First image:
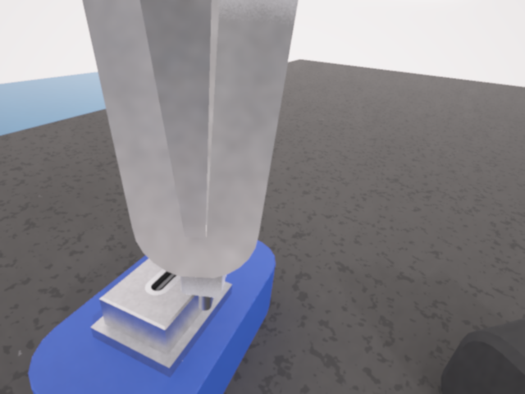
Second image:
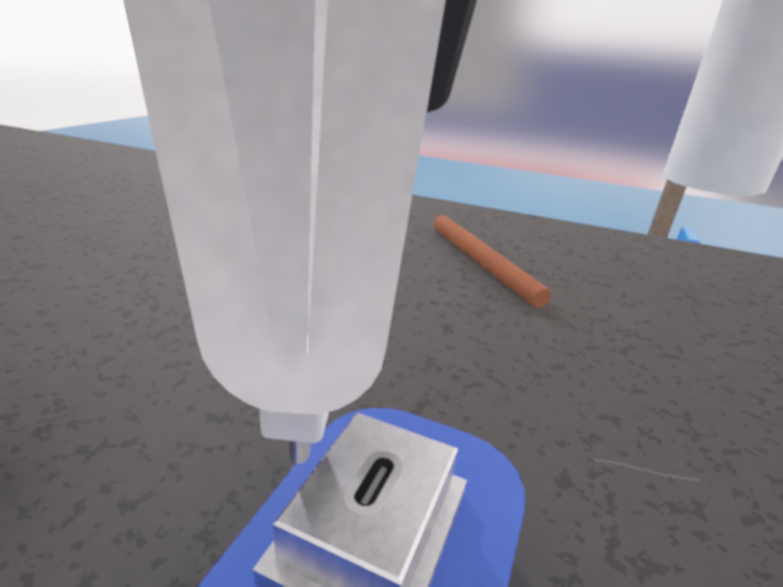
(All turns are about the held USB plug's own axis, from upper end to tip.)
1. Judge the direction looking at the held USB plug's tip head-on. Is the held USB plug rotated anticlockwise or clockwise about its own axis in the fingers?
anticlockwise
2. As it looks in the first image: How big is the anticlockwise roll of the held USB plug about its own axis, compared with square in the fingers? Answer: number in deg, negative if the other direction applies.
-5
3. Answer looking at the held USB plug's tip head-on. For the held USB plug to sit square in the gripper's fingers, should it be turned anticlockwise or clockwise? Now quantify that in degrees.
clockwise, 5°
